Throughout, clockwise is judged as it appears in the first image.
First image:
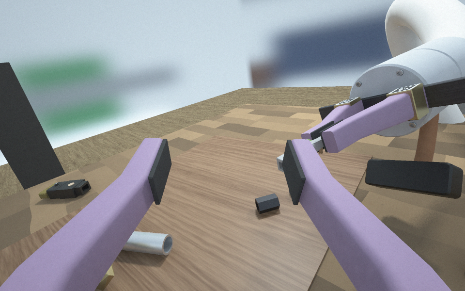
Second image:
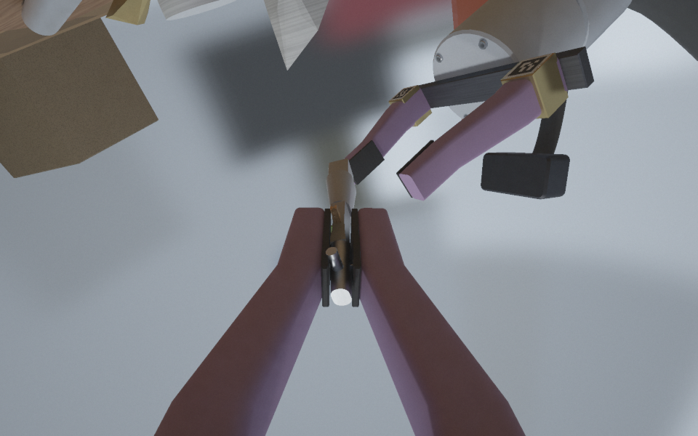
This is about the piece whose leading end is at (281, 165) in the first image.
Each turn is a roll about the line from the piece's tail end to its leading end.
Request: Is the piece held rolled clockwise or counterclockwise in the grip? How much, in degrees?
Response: Clockwise, 16.2°
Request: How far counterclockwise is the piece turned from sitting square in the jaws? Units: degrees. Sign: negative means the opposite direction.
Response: -16.2
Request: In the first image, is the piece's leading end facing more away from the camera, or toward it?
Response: Toward
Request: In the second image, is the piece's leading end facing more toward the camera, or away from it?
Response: Away
